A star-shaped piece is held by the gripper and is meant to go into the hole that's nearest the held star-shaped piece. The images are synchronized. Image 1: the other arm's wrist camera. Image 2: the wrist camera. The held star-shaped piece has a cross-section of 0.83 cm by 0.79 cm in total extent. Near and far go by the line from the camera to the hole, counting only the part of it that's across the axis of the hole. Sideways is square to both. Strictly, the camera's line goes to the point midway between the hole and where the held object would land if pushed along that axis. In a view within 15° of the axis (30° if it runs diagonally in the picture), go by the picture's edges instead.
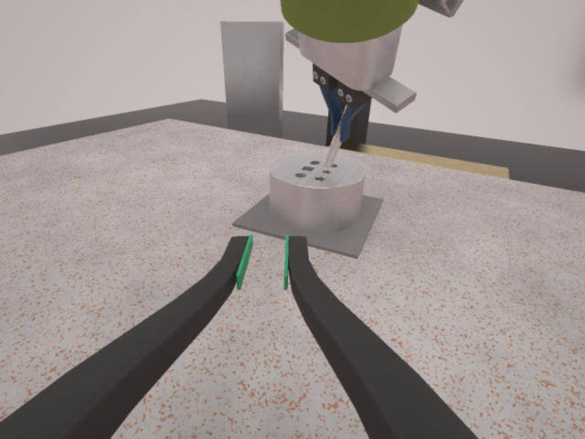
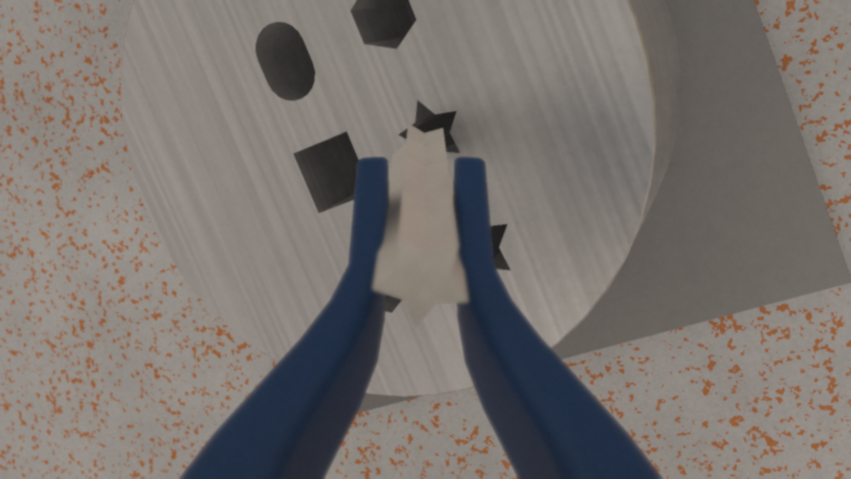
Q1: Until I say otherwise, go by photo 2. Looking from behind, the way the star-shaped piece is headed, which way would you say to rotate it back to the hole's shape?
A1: Clockwise.
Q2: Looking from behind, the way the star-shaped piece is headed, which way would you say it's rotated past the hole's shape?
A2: Counterclockwise.
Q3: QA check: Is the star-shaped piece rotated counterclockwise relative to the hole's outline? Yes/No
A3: Yes
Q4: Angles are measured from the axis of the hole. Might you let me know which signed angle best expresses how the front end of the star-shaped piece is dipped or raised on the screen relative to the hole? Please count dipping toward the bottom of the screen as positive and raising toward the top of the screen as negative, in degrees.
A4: -9.7°
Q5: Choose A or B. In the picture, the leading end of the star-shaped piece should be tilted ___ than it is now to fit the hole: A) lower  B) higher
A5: A
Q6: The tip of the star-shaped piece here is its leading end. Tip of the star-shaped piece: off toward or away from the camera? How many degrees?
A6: Away, 17.5°
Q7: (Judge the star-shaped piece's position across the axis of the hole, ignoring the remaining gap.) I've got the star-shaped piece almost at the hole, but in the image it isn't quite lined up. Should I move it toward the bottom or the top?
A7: top
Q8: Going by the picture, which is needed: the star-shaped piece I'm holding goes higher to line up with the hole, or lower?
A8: higher
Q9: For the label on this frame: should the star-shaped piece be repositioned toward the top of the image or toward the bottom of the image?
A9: Top
